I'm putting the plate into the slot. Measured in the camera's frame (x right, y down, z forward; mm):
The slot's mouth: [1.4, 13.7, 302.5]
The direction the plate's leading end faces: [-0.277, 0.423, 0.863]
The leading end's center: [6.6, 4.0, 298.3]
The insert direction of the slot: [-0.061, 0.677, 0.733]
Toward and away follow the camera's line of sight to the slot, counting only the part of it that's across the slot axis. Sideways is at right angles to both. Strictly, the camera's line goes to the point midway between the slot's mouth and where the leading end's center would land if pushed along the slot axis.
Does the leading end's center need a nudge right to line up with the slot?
no

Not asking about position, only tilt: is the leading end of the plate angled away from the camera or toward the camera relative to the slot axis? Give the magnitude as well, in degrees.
away, 15°

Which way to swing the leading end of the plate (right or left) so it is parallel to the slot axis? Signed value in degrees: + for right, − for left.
14

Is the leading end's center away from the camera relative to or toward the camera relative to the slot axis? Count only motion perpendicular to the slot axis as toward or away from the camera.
away
